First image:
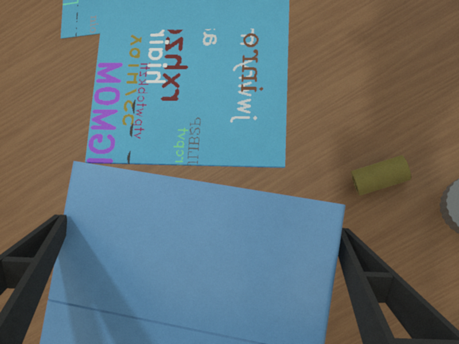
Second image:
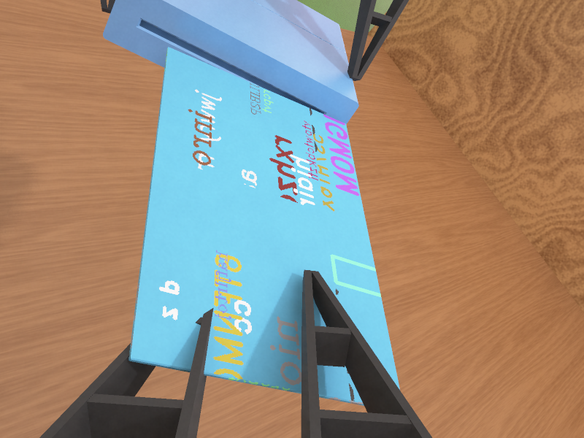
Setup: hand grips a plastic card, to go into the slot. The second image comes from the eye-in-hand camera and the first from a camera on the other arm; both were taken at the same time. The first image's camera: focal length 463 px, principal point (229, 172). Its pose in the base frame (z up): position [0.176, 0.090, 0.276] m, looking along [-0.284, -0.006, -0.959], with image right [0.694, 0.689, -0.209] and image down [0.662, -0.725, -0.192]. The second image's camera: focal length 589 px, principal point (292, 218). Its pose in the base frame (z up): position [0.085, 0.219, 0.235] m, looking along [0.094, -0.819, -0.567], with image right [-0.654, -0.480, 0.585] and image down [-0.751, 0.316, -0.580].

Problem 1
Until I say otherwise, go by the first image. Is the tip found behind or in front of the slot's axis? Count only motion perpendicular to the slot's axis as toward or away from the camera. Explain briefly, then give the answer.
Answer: The first image: tip at (182, 165), slot at (209, 183)
The second image: tip at (262, 88), slot at (236, 72)
Let g be the gap along the axis, d the offset away from the first image's camera, and s the offset to the right in the first image
s ≈ -7.7 mm
In the first image it looks 3.7 mm out along the axis: 1.0 g - 0.03 d = 3.7
In the second image it looks 3.4 mm out along the axis: 0.42 g + 0.9 d - 0.13 s = 3.4
Solving: g = 3.7 mm, d = 0.9 mm
Answer: Behind
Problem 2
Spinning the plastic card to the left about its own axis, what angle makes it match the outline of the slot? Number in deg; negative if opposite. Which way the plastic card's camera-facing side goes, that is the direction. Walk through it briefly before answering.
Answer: Across its tip, its midline runs from (90, 163) to (279, 167)
Matched to the slot, that would run from (90, 163) to (279, 167)
So it's rolled about 0°
Answer: 0
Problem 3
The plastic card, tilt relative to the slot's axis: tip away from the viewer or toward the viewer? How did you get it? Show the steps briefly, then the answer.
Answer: Tip at (182, 165)
30 mm back along its center line: (190, 60)
If it were straight, that would be at (201, 55)
The difference has a component of 5.0 px away from the viewer
At about 1.06 px/mm, that's 5.0 / 1.06 = 4.7 mm
Its tail end leans asin(4.7 / 30) = 9° that way, so its tip points toward the viewer
Answer: Toward
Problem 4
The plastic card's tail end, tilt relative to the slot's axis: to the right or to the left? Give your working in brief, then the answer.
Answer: Tip at (182, 165)
30 mm back along its center line: (190, 60)
If it were straight, that would be at (201, 55)
The difference has a component of 11.0 px to the left
At about 3.67 px/mm, that's 11.0 / 3.67 = 3.0 mm
Its tail end leans asin(3.0 / 30) = 6° that way, so its tip points to the right
Answer: Left
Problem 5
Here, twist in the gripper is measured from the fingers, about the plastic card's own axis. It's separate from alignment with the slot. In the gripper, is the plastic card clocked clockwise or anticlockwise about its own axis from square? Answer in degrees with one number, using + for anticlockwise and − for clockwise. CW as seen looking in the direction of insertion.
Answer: -26
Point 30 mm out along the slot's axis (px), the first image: (227, 73)
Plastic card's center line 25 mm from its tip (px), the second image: (266, 151)
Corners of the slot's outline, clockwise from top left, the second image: (143, 21), (322, 112), (319, 117), (141, 27)
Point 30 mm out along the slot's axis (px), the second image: (230, 127)
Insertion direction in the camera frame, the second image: [-0.02, -0.62, 0.78]
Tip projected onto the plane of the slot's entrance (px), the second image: (262, 82)
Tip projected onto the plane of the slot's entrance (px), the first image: (180, 178)
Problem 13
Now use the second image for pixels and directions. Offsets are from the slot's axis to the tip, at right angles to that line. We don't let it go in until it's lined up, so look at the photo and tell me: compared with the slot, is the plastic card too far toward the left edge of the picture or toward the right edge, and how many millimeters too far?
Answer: Toward the right edge, 7.3 mm
